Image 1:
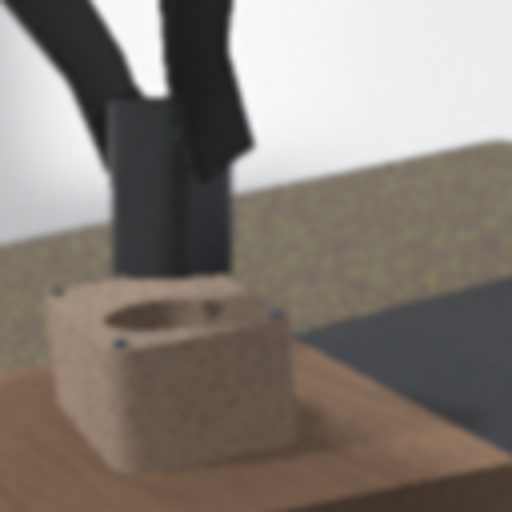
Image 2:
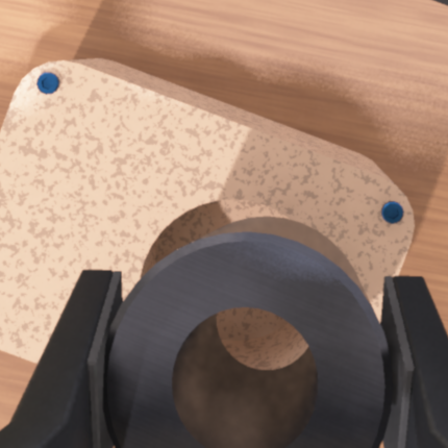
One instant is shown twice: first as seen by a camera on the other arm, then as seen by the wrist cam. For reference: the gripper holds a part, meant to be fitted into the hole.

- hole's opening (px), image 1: (163, 314)
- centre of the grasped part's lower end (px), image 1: (171, 273)
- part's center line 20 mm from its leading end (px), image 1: (171, 203)
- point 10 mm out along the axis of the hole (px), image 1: (160, 281)
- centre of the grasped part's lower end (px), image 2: (266, 318)
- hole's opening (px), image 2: (232, 292)
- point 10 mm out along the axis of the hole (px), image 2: (230, 308)
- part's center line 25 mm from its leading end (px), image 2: (257, 344)
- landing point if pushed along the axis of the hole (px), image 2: (266, 296)
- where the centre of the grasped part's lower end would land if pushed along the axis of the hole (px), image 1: (175, 317)

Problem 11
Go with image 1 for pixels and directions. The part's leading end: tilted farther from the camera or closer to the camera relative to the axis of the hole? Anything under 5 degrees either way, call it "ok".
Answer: closer

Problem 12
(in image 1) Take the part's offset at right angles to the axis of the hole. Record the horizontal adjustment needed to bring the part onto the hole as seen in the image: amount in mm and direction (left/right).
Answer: 3.4 mm left

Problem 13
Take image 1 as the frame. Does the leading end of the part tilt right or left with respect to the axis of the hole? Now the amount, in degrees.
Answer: 5 degrees left

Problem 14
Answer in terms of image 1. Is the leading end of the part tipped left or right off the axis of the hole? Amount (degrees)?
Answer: 5 degrees left

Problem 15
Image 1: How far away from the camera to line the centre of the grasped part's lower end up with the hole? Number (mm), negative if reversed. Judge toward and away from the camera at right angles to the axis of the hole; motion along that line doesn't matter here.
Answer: 5.5

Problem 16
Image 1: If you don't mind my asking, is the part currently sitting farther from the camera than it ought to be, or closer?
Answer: closer
